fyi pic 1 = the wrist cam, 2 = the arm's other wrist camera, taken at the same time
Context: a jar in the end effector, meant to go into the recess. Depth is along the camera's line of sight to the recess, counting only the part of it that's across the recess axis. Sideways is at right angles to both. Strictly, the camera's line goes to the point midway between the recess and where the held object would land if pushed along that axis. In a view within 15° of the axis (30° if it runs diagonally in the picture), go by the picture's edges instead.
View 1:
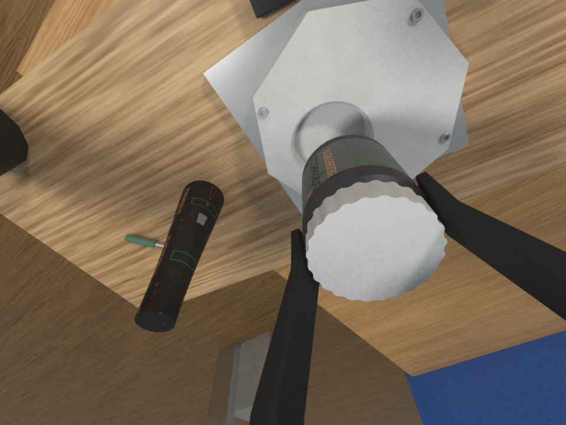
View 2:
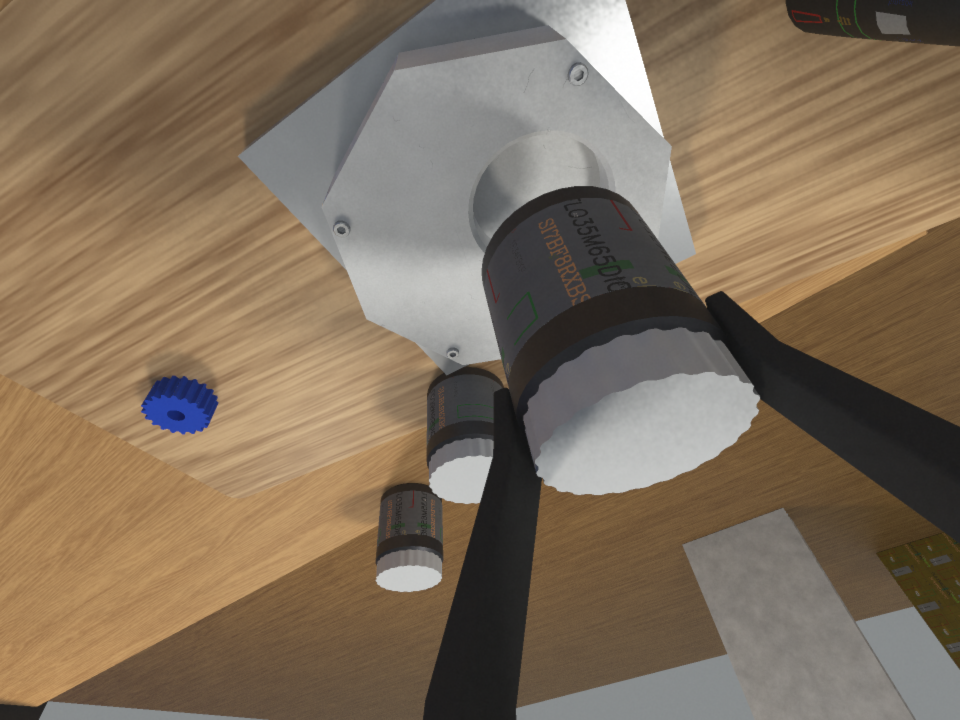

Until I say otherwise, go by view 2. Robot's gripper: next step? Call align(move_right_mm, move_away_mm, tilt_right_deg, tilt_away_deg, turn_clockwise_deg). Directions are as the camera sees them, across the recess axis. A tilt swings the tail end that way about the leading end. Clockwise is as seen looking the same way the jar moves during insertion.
align(0.4, 3.7, -1, -7, 0)
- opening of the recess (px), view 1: (332, 144)
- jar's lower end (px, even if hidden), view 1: (346, 178)
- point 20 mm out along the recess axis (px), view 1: (336, 156)
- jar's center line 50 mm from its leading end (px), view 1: (363, 225)
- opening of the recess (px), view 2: (541, 209)
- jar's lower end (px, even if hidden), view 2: (561, 260)
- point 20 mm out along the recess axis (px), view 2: (551, 233)
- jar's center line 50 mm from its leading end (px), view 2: (613, 376)
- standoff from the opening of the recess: 44.6 mm
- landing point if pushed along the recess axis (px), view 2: (537, 202)
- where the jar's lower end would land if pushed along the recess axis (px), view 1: (334, 148)

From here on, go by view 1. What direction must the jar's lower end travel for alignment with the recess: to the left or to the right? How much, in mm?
left, 0.4 mm

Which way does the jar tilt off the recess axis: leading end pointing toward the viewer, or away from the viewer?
away

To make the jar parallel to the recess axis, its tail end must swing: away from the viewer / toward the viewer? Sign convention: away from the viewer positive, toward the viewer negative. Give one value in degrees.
+7
